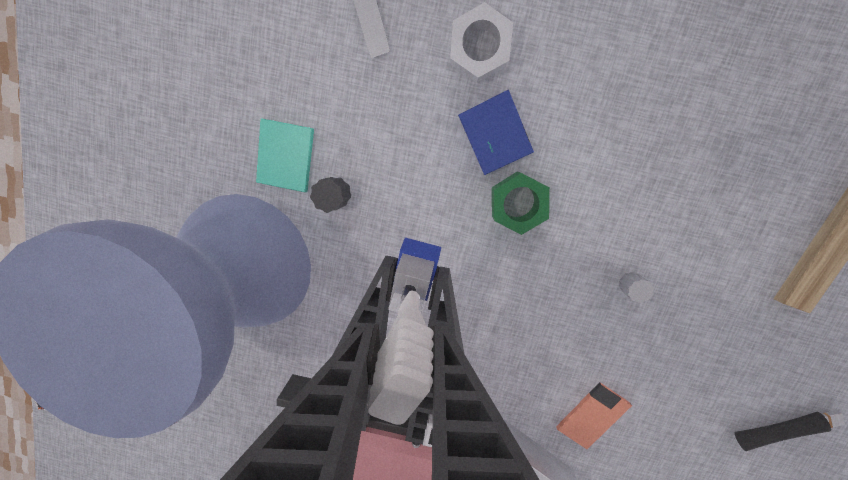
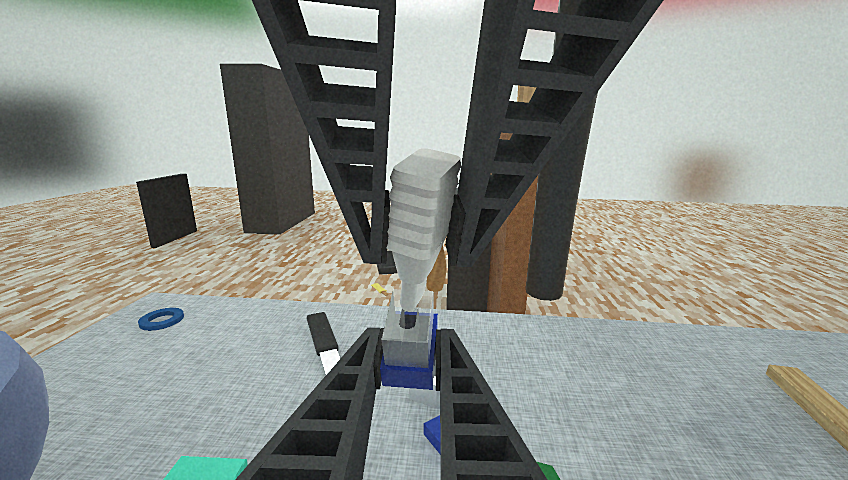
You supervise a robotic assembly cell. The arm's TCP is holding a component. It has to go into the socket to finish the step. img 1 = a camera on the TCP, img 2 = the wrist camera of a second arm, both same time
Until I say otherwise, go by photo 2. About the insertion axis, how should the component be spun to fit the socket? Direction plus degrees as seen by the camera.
CCW 16°
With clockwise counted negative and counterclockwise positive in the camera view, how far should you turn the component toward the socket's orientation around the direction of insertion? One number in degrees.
+16°
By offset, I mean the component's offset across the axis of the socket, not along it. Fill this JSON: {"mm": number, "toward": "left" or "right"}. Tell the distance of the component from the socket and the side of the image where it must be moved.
{"mm": 1.3, "toward": "left"}
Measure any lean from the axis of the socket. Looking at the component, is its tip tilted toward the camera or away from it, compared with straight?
toward
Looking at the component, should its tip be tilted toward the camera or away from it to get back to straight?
away
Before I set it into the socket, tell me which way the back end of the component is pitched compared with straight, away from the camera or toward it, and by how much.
Away from the camera by 5°
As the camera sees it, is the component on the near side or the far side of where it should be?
the far side
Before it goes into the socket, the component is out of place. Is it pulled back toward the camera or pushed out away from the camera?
Pushed out
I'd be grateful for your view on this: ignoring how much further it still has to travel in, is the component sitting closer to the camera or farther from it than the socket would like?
farther
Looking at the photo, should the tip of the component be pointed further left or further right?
It should be pointed further right.
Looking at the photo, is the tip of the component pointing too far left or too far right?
It's pointing too far left.
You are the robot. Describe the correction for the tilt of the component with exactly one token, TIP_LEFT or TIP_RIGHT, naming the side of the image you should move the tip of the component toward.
TIP_RIGHT
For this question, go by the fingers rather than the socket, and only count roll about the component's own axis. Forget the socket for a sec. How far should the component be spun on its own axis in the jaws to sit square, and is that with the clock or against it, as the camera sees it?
27 degrees against the clock
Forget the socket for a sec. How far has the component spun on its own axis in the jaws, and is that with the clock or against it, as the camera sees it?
27 degrees with the clock
